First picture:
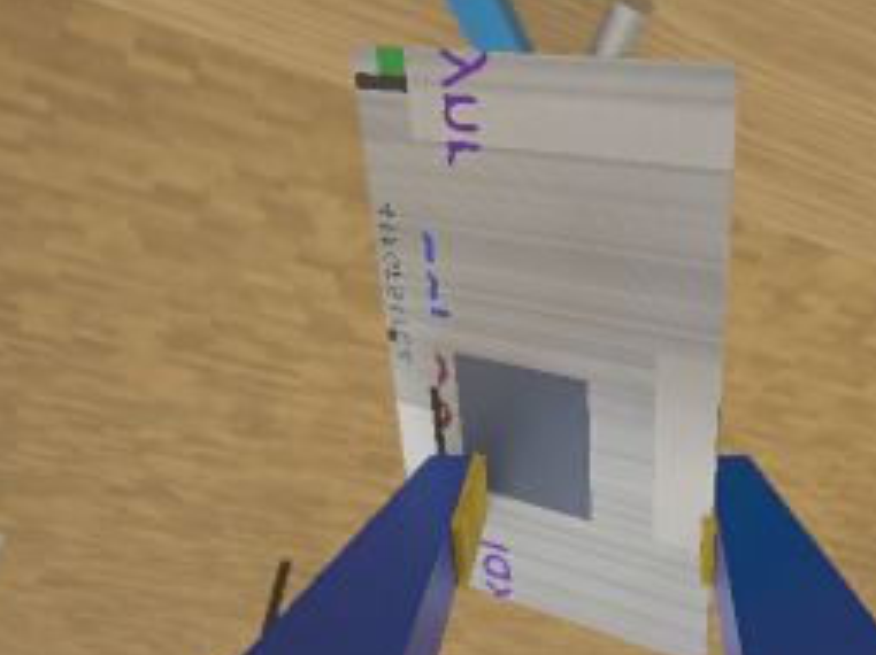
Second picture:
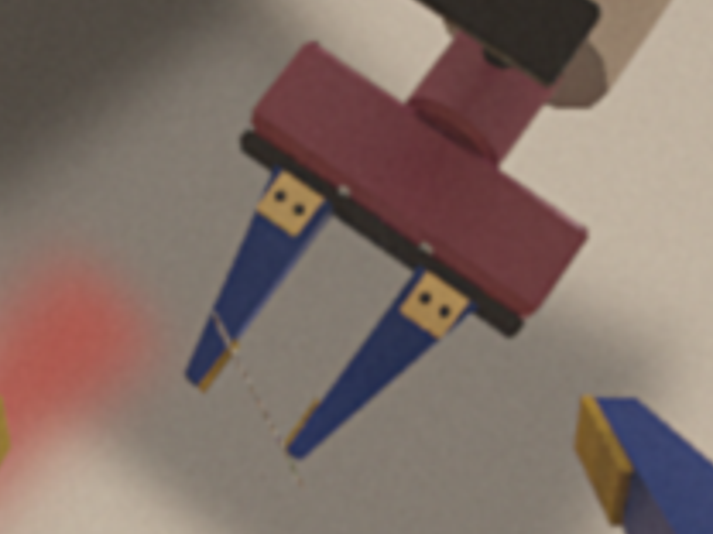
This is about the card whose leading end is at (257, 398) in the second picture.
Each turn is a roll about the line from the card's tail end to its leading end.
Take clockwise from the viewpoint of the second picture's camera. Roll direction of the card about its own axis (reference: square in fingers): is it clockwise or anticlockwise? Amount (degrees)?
26 degrees clockwise
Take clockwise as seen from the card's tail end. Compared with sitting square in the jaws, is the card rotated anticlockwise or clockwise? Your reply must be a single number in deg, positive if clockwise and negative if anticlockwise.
-26
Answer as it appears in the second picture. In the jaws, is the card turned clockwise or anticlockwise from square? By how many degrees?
26 degrees clockwise
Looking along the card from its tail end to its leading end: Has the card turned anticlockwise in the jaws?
yes
